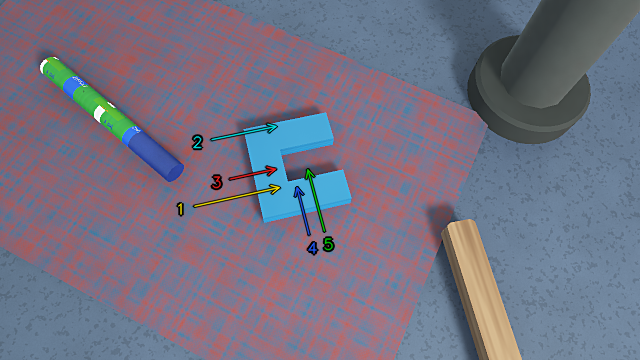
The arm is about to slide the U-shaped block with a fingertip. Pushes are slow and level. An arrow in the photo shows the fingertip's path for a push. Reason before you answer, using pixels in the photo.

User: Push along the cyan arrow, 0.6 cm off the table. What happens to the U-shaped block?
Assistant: Center of mass: (291, 166)
Path: (211, 139) to (276, 126)
Looking along the push, its line passes 3.5 cm left of the center of mass.
Pushing on the left turns it clockwise.
Answer: It slides, and turns clockwise by about 30° (seen from above).
